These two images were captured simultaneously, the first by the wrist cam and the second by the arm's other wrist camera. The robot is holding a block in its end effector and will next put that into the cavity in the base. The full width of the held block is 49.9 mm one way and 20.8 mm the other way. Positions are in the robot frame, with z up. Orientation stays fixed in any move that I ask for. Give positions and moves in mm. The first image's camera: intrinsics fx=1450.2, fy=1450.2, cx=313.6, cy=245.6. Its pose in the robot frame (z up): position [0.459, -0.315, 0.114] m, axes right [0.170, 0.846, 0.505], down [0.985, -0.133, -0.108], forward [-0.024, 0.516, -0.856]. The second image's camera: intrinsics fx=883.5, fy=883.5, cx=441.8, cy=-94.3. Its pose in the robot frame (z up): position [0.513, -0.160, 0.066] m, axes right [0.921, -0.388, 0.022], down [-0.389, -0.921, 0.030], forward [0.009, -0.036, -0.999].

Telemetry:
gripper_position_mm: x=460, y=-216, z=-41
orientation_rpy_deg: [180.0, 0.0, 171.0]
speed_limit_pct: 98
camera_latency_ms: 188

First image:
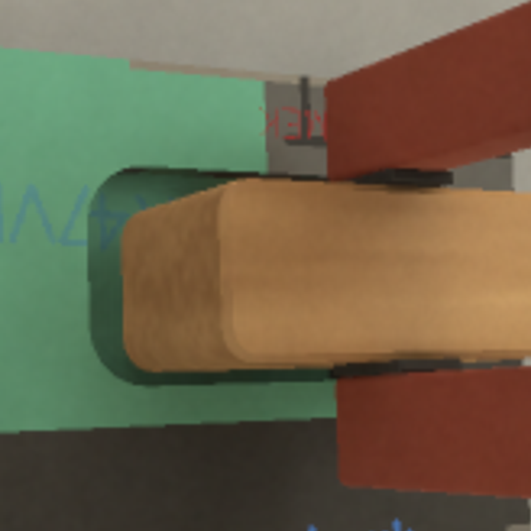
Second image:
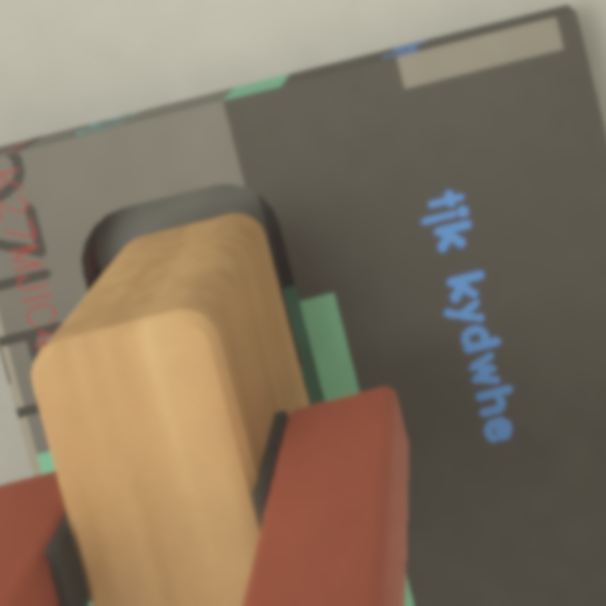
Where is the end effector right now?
x=460, y=-216, z=-41

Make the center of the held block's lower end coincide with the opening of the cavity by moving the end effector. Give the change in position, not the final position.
x=-2, y=0, z=-1
